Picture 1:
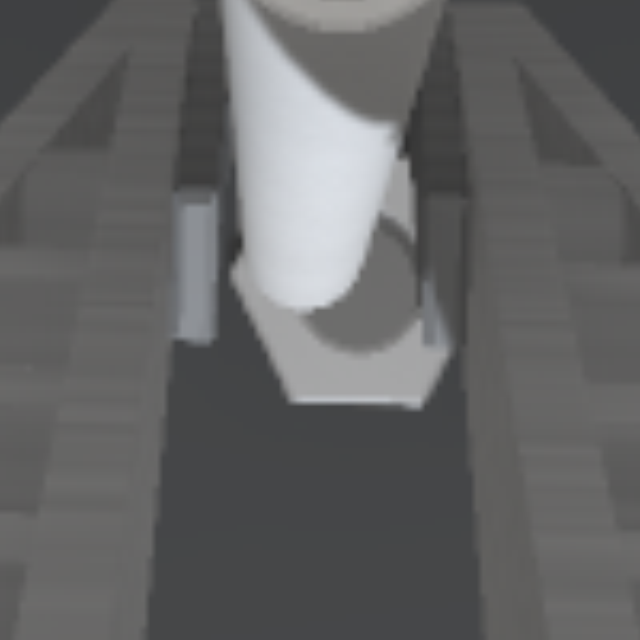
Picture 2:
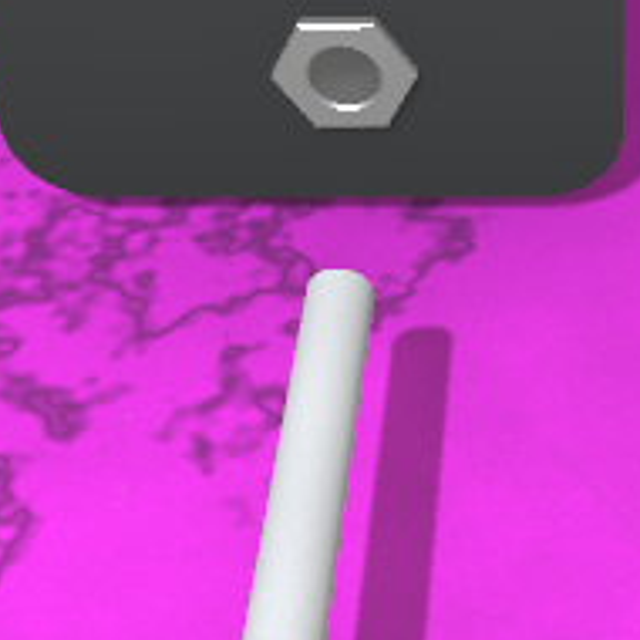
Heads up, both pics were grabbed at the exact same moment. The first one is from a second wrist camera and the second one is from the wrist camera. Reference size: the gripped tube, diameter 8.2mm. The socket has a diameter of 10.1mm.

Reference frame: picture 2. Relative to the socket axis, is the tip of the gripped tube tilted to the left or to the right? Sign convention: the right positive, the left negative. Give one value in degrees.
0
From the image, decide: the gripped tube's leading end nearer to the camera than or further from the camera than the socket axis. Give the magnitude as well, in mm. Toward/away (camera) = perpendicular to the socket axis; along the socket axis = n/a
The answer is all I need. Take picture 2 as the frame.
Nearer, 2 mm
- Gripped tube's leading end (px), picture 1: (304, 241)
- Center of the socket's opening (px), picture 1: (359, 276)
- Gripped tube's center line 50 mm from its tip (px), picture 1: (313, 154)
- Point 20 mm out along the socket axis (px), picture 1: (365, 255)
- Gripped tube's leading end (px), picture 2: (341, 293)
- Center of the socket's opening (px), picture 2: (343, 78)
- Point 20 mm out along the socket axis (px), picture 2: (327, 171)
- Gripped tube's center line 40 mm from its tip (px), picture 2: (297, 564)
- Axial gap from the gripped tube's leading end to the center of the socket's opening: 44 mm
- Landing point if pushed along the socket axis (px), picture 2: (375, 72)
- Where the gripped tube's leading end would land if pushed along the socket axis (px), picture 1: (300, 290)
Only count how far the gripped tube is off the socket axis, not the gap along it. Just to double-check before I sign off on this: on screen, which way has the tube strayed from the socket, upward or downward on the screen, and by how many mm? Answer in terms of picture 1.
Downward, 1 mm
